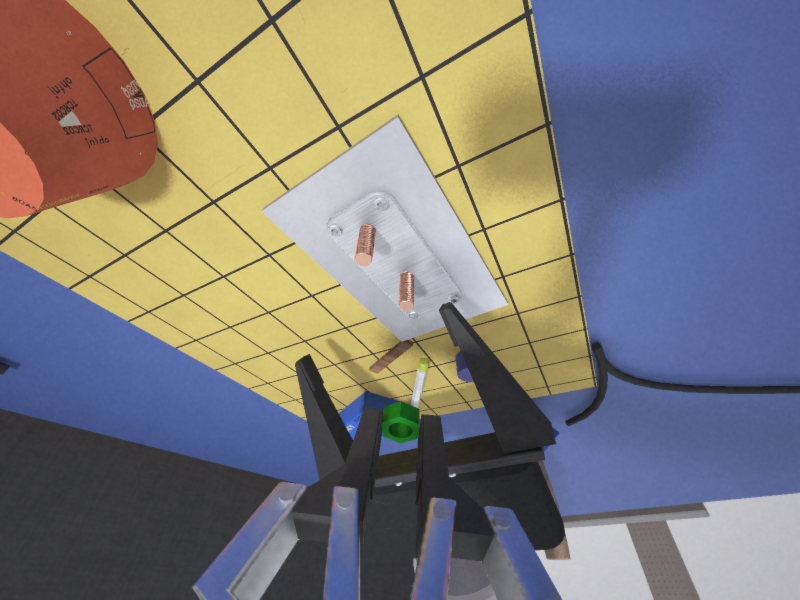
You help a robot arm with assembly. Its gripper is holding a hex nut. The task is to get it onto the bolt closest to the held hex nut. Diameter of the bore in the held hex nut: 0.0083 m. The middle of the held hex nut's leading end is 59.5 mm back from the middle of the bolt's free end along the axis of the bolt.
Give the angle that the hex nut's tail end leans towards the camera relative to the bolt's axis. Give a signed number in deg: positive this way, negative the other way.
+16
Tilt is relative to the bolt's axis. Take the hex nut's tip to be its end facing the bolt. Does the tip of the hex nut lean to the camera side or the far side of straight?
It leans to the far side, by 16°.
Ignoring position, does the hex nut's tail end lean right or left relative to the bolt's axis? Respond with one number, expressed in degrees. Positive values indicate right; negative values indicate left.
-3
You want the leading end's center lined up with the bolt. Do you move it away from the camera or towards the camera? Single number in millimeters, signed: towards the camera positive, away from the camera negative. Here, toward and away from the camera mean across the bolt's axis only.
-8.5
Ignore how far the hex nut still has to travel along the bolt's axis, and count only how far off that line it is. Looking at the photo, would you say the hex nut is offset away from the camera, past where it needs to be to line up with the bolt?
No
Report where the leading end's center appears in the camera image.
(401, 414)
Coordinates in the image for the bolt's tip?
(406, 306)
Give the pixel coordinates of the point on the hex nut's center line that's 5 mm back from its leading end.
(400, 426)
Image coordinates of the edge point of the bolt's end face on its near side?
(406, 301)
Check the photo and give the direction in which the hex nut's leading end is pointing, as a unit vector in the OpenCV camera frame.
[0.08, -0.52, 0.85]
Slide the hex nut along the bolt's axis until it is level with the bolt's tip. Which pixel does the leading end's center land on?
(404, 294)
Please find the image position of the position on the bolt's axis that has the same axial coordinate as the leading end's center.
(404, 423)
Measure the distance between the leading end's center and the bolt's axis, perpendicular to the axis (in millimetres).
8.5 mm
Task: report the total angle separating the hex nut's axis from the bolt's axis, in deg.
17 degrees
